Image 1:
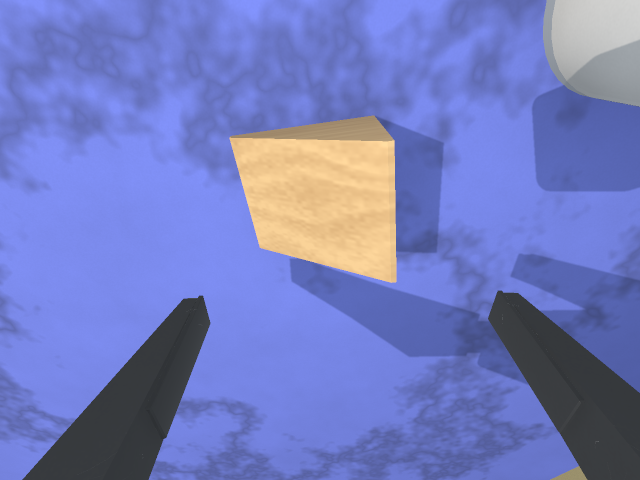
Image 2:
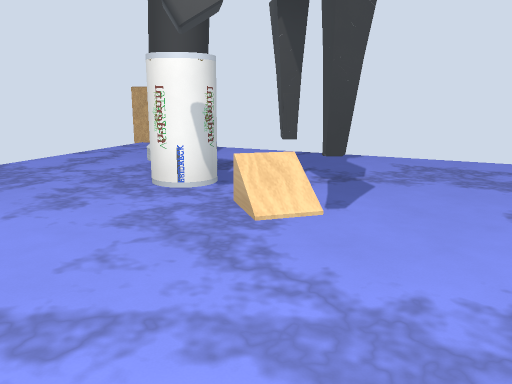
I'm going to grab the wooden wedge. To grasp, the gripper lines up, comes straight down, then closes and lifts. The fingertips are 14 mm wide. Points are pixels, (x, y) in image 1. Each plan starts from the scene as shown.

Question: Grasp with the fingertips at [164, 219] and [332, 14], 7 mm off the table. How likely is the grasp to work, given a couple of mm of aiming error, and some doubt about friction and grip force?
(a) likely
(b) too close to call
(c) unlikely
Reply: c

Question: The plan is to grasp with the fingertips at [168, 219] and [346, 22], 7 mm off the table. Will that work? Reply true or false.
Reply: false
